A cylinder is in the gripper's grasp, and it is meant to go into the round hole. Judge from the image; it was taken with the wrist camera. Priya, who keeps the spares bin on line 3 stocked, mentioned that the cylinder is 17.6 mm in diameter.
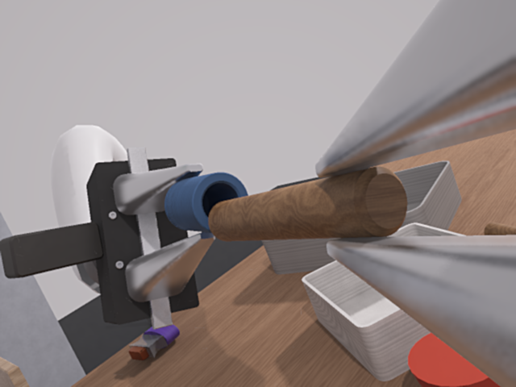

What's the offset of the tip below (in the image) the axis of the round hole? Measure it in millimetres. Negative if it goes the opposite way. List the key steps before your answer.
Tip at (225, 221), round hole at (221, 202)
Gap along the axis ≈ 0.5 mm
Pushed straight in, it lands at (224, 221)
Its miss has a component of 18.6 px toward the bottom of the picture
Scale that way ≈ 2.27 px/mm
Offset = 18.6 / 2.27 = 8.2 mm
=> 8.2
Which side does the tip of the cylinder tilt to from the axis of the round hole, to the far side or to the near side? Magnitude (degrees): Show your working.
If it were straight, the cylinder would be seen about 24° from end-on
It's seen about 24° from end-on
Its tail end leans 24 - 24 = 0°
=> 0°
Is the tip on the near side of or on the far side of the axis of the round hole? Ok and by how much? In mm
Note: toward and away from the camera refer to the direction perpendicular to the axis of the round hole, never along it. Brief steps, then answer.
Tip at (225, 221), round hole at (221, 202)
Gap along the axis ≈ 0.5 mm
Pushed straight in, it lands at (224, 221)
Its miss has a component of 2.7 px to the far side
Scale that way ≈ 2.08 px/mm
Offset = 2.7 / 2.08 = 1.3 mm
=> far side, 1.3 mm
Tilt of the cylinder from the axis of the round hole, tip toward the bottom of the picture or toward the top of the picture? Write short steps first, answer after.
Tip at (225, 221)
50 mm back along its center line: (283, 213)
If it were straight, that would be at (284, 223)
The difference has a component of 9.7 px toward the top of the picture
At about 2.93 px/mm, that's 9.7 / 2.93 = 3.3 mm
Its tail end leans asin(3.3 / 50) = 4° that way, so its tip points toward the bottom of the picture
=> down
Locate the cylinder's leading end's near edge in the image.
(210, 221)
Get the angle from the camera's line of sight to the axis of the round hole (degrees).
23°
